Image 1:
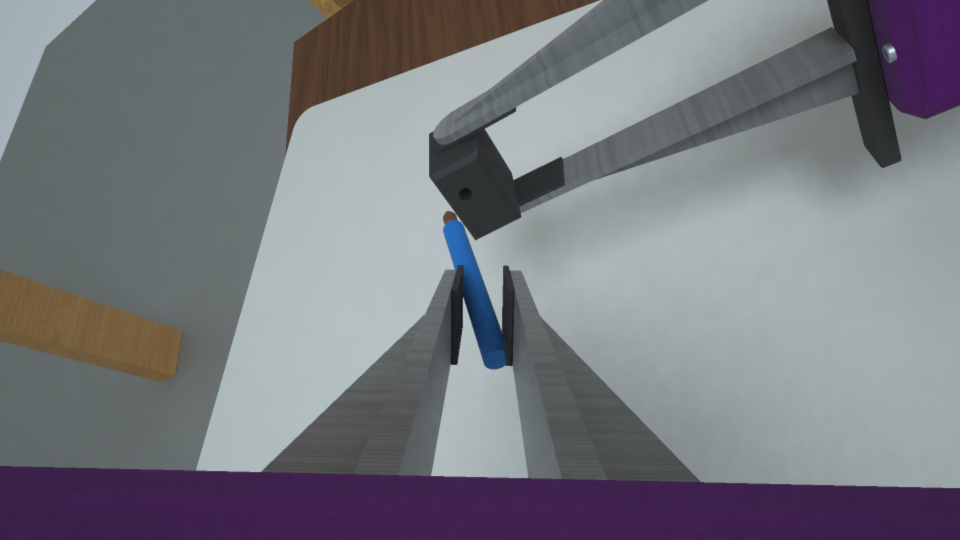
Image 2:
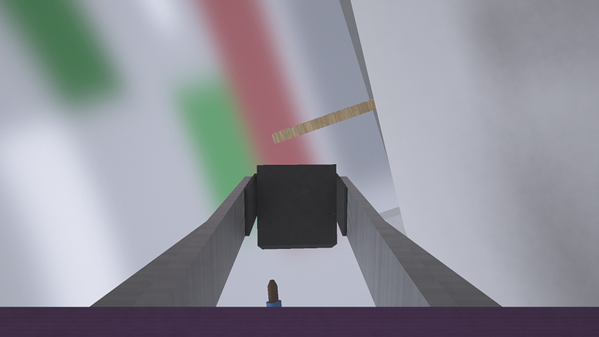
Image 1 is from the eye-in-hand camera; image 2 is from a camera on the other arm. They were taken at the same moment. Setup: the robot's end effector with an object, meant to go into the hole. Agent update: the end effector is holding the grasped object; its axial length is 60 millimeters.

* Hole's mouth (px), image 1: [465, 194]
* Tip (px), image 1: [448, 213]
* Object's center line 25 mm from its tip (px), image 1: [465, 263]
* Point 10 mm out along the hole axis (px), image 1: [467, 211]
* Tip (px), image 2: [271, 279]
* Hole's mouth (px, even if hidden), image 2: [285, 243]
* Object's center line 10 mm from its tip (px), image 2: [274, 305]
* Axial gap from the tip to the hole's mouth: 15.4 mm
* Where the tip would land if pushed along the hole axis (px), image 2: [271, 242]
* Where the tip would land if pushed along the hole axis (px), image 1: [446, 186]

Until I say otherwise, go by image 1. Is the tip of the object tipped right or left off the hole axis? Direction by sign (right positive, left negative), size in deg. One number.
-9

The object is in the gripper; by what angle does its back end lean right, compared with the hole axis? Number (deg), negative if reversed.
+9

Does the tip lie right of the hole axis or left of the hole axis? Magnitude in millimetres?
5.8 mm left

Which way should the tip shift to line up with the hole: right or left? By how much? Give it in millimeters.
5.8 mm right

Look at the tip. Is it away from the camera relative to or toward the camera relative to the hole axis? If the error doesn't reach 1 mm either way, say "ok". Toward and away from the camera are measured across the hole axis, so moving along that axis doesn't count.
Toward
